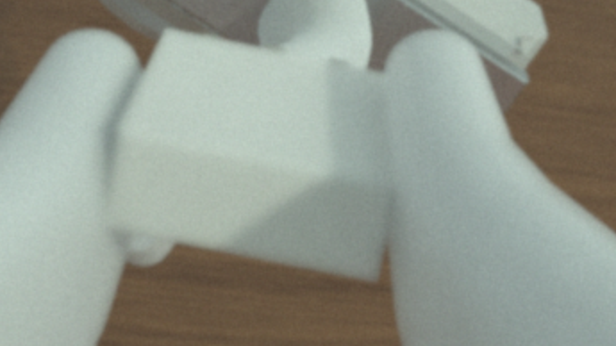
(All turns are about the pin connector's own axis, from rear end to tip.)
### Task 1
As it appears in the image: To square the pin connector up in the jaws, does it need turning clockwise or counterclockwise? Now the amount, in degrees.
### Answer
11.8° counterclockwise
